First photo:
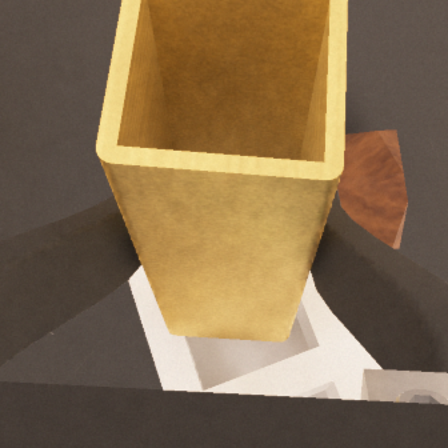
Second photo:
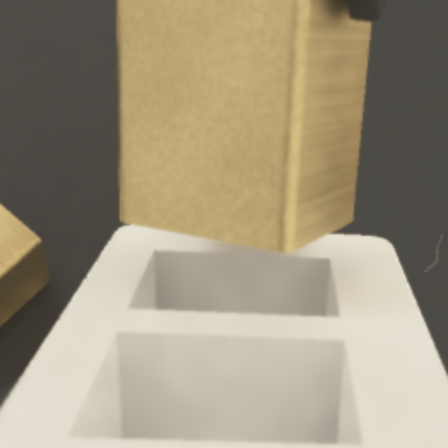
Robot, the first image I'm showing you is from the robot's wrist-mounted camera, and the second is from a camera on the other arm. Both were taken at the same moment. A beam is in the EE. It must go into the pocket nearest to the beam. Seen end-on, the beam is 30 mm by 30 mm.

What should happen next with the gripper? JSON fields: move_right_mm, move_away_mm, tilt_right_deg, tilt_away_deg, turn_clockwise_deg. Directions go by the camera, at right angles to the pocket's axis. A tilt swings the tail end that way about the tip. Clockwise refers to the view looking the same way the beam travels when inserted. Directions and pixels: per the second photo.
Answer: {"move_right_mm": -0.4, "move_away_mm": -6.3, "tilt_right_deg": -2, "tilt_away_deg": -1, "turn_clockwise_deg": -24}
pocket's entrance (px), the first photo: (241, 310)
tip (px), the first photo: (232, 280)
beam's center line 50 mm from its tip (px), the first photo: (231, 200)
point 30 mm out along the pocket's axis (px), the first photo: (239, 280)
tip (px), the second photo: (242, 220)
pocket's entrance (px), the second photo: (239, 280)
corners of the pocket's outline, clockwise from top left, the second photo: (154, 249), (330, 258), (340, 317), (126, 308)
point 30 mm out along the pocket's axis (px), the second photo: (241, 88)
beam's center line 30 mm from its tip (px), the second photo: (250, 25)
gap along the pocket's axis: 9 mm
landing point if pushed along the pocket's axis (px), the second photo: (241, 269)
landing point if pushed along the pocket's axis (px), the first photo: (233, 288)
